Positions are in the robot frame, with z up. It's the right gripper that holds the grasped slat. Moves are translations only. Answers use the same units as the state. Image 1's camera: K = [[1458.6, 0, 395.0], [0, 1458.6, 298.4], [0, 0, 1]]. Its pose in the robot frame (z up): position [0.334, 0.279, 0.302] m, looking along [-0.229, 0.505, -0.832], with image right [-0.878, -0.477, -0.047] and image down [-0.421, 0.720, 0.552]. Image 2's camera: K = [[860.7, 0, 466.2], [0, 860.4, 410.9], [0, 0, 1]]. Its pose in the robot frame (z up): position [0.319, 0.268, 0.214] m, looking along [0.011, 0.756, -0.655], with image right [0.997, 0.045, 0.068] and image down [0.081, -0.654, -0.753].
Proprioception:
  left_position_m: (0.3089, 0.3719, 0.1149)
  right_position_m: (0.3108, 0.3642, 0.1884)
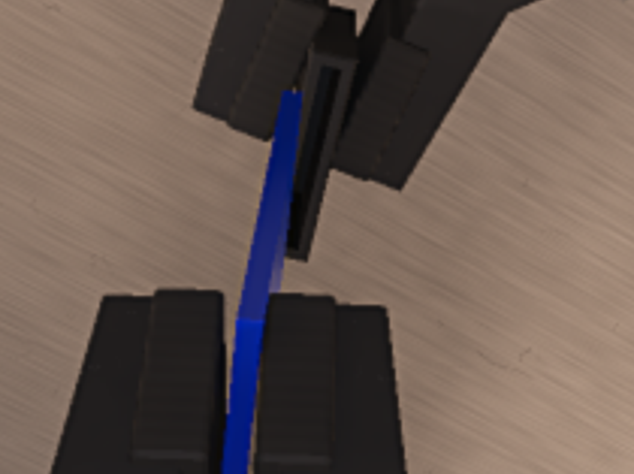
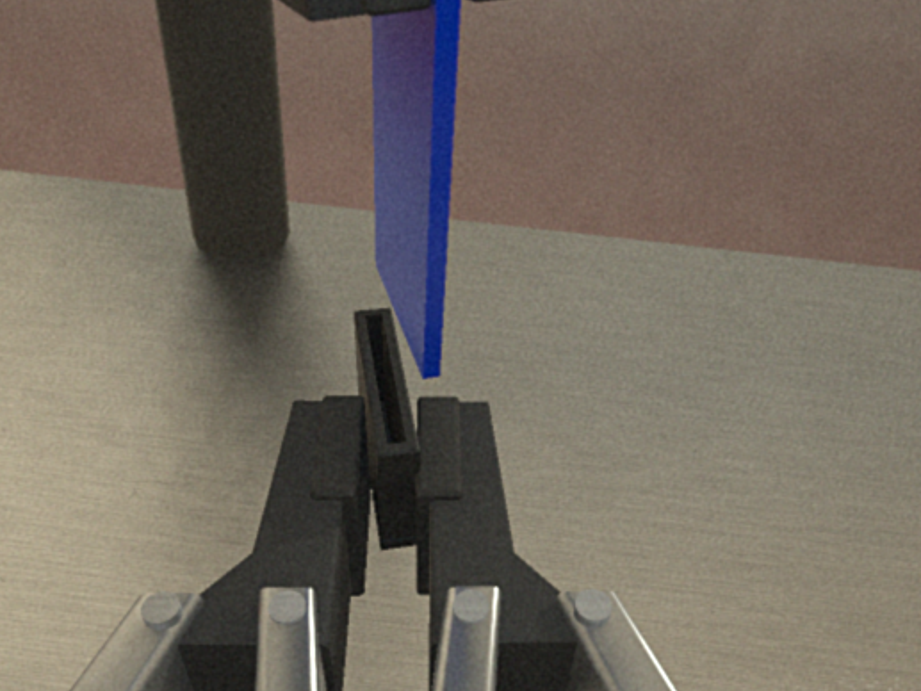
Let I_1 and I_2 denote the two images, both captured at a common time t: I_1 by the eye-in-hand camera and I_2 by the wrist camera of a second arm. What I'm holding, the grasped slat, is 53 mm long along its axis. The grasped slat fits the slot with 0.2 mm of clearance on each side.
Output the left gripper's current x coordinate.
0.3089 m
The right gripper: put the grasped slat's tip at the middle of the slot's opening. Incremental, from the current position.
(-0.0030, 0.0009, -0.0111)
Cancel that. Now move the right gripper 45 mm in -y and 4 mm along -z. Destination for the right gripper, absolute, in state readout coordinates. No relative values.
(0.3108, 0.3192, 0.1844)
